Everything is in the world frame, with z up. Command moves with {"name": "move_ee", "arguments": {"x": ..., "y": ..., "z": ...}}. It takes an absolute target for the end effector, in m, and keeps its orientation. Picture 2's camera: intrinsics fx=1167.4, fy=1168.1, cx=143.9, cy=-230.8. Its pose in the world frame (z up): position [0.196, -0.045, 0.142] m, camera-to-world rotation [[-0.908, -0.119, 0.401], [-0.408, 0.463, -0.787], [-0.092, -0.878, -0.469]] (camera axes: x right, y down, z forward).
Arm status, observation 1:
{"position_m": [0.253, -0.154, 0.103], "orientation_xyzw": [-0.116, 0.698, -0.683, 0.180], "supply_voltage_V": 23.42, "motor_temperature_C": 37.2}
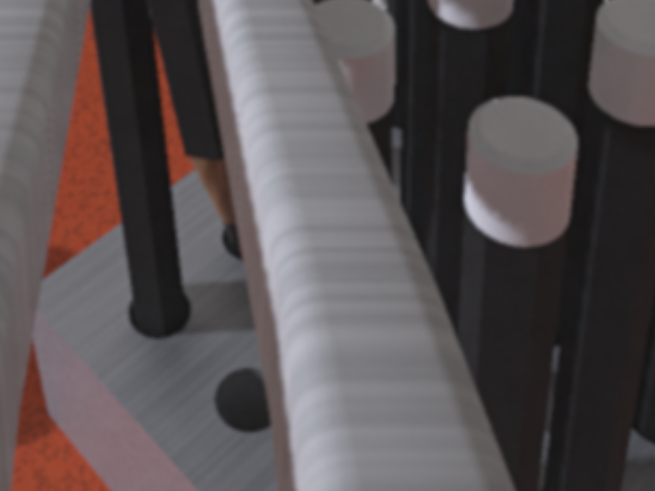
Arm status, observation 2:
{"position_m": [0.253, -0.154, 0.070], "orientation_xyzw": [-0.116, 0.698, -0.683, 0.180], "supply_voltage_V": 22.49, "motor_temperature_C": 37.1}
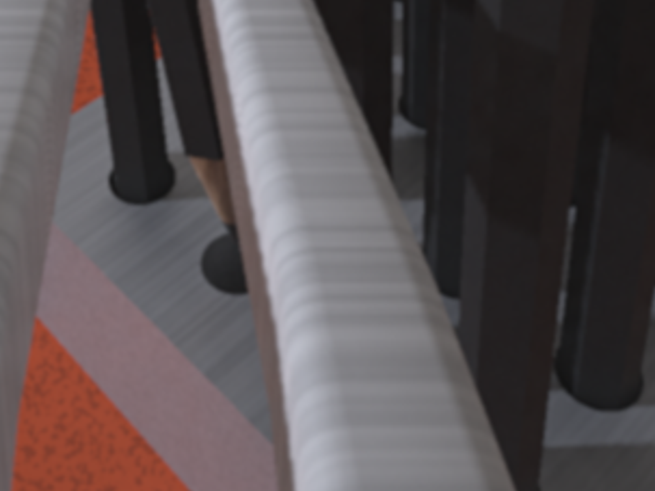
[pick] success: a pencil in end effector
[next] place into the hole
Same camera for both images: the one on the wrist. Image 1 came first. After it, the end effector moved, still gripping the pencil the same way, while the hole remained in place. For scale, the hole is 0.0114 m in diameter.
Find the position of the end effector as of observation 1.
[0.253, -0.154, 0.103]
